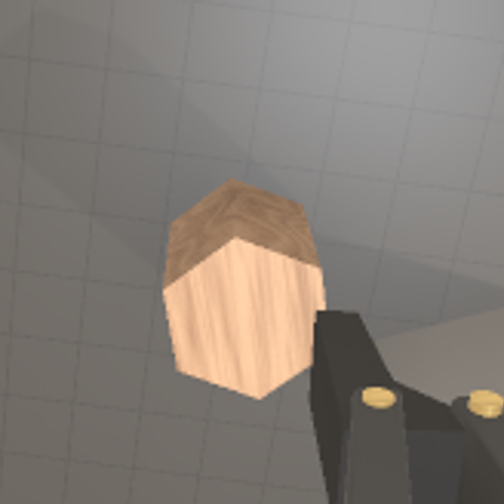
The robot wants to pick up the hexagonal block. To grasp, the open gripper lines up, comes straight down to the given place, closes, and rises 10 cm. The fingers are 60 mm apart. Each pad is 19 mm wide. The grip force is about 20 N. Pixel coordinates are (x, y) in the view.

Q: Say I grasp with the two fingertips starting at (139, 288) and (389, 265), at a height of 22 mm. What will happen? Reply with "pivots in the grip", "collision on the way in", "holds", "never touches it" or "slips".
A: holds
